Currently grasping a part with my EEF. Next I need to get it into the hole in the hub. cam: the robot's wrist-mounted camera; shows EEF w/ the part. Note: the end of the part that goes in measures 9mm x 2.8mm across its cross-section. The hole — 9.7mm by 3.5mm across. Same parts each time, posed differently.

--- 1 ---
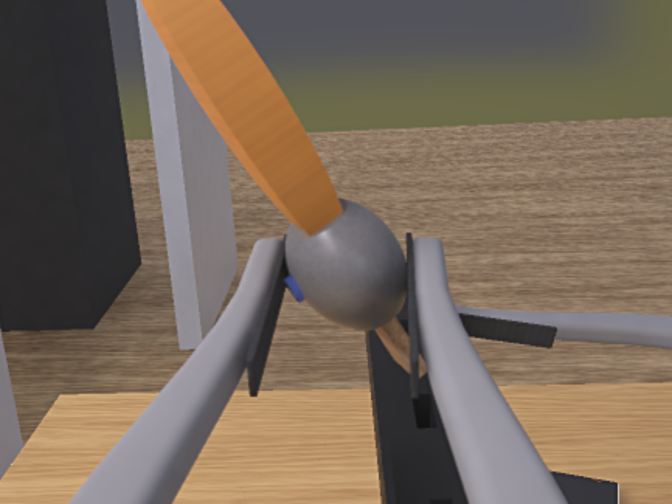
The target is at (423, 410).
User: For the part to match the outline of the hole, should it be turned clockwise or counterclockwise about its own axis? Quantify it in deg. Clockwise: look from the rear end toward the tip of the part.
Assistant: Clockwise, 22°
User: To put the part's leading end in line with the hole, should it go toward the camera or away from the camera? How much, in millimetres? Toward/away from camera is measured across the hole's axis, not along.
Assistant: Away, 2.3 mm
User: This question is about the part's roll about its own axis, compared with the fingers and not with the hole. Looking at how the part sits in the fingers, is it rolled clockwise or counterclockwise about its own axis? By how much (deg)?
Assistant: Counterclockwise, 28°
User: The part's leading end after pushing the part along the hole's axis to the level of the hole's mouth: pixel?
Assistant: (412, 418)
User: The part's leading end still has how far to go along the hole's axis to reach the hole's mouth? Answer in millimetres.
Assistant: 11.2 mm

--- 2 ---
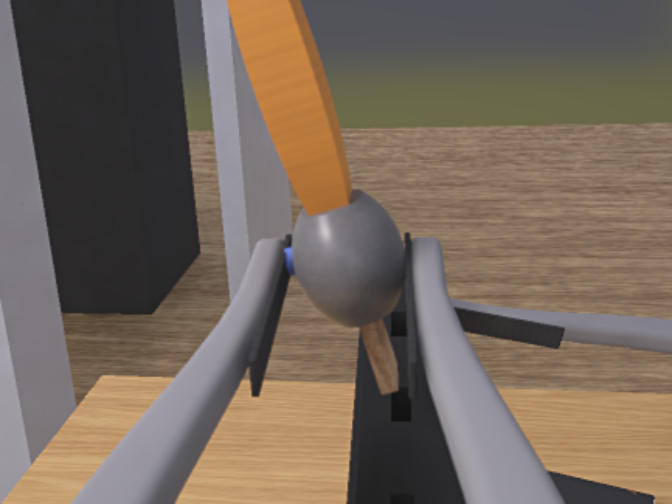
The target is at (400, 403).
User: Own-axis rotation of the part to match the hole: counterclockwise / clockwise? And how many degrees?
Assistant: Clockwise, 1°
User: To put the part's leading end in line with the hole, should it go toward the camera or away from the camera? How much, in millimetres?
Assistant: Away, 3.5 mm
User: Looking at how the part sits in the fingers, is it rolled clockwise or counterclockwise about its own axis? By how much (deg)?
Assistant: 0°
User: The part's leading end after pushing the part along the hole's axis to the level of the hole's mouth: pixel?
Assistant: (390, 416)
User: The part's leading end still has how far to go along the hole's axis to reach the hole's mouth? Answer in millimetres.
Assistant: 7.4 mm

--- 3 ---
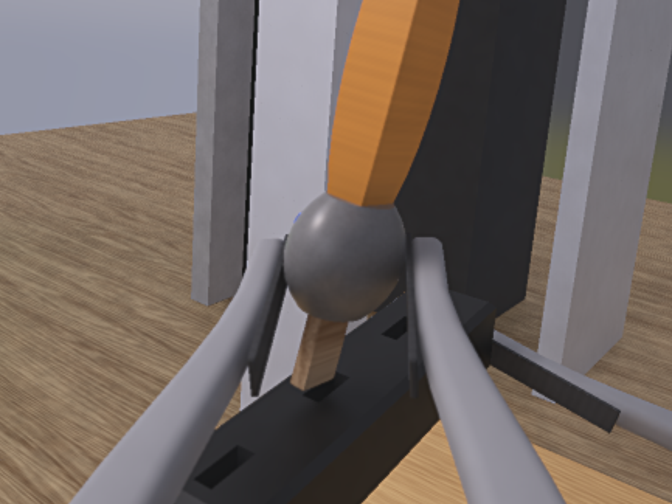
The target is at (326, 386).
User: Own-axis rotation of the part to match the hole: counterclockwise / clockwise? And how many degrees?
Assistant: Counterclockwise, 1°
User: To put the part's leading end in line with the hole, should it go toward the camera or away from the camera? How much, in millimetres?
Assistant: Away, 3.6 mm
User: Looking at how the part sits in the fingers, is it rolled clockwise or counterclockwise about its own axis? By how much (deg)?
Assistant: Clockwise, 30°
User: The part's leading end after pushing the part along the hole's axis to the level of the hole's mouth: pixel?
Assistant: (311, 397)
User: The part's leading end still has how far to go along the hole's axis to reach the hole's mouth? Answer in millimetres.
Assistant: 3.2 mm

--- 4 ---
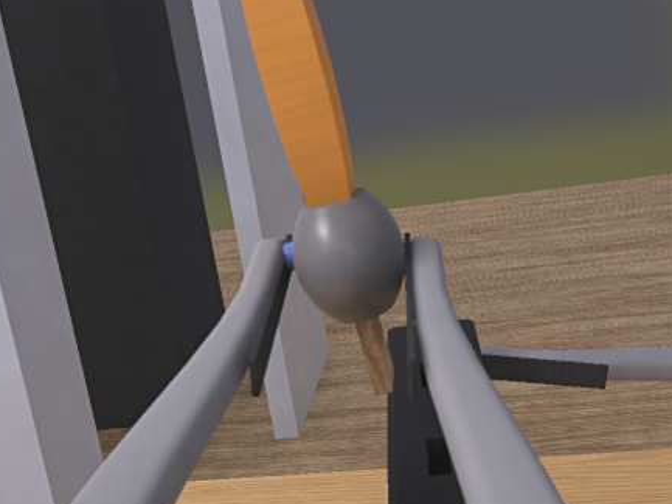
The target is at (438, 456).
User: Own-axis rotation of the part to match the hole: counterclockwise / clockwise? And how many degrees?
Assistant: Counterclockwise, 1°
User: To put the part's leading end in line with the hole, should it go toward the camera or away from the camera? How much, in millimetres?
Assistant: Toward, 6.4 mm
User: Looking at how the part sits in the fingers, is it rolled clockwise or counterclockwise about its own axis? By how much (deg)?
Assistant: Clockwise, 1°
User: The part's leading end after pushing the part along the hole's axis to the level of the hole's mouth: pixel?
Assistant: (393, 438)
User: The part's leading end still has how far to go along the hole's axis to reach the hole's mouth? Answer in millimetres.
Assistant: 10.5 mm

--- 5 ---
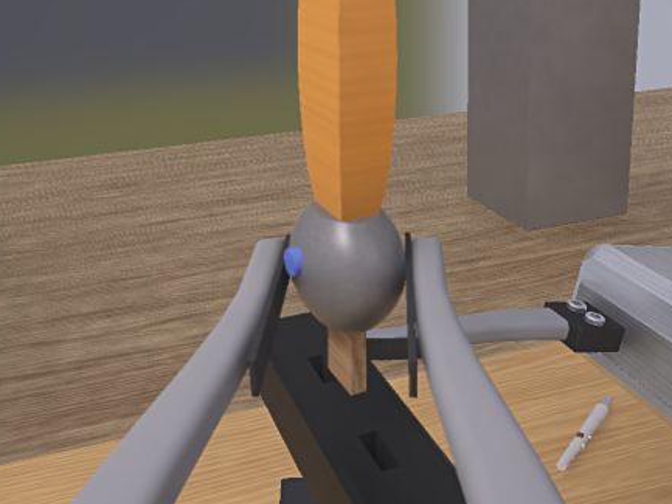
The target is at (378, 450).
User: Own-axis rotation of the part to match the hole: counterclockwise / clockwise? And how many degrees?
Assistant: Clockwise, 4°
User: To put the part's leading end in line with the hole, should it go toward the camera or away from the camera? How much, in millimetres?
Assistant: Toward, 5.5 mm
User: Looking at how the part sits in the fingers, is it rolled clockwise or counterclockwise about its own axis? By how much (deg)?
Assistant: Counterclockwise, 30°
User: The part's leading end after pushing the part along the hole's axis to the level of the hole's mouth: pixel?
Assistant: (347, 428)
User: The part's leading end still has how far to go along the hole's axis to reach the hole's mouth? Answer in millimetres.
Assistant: 10.2 mm

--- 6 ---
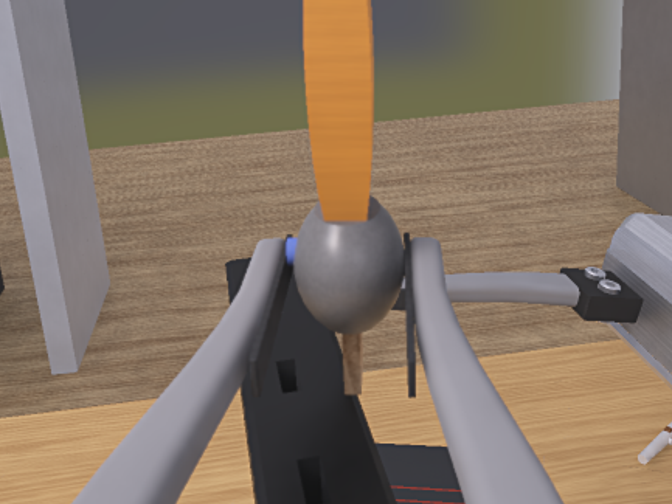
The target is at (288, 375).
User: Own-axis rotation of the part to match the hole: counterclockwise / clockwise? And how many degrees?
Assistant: Counterclockwise, 15°
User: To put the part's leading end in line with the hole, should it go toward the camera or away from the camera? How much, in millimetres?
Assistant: Away, 2.6 mm
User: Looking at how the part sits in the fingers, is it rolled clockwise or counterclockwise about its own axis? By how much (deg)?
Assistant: 0°
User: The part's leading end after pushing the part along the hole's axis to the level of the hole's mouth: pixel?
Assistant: (354, 380)
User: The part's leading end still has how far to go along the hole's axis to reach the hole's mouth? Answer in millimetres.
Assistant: 0.2 mm

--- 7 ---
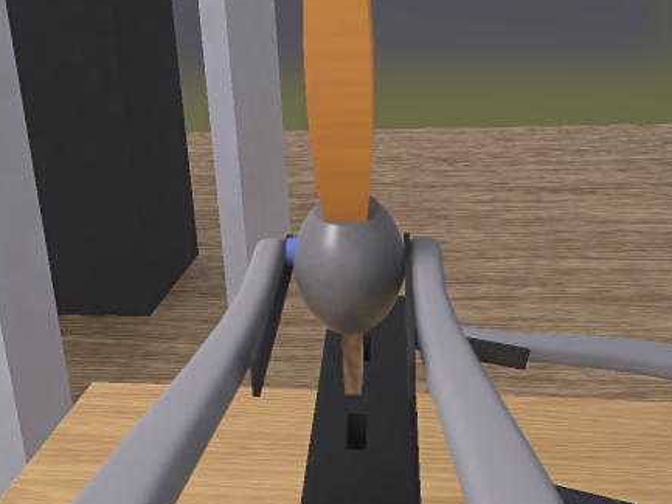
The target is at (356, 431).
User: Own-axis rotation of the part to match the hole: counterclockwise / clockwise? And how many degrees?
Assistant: 0°
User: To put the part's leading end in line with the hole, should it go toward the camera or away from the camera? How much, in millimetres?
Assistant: 0.0 mm
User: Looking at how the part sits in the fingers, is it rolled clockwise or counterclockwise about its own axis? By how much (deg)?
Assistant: 0°
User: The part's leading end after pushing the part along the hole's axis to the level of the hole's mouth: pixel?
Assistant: (356, 431)
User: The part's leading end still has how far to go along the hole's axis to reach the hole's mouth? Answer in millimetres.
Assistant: 11.0 mm

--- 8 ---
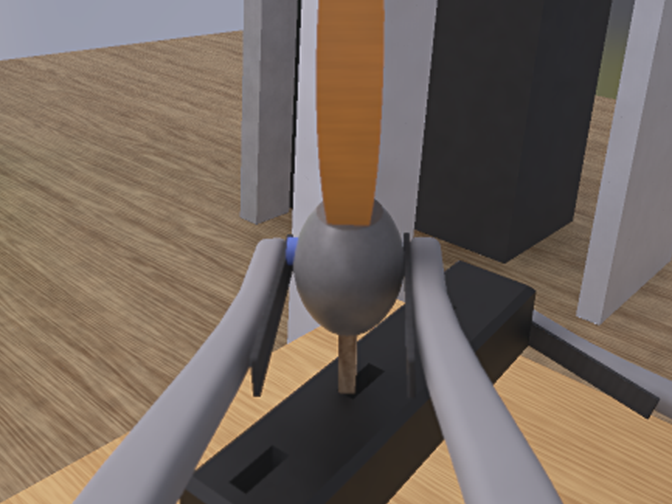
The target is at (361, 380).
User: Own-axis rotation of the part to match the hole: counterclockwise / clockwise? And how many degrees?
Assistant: Clockwise, 33°
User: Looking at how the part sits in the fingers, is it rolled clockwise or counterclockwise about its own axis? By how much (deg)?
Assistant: 0°
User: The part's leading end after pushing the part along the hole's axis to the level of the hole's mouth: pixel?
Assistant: (347, 380)
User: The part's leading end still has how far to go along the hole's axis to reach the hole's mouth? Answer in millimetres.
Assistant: 0.7 mm
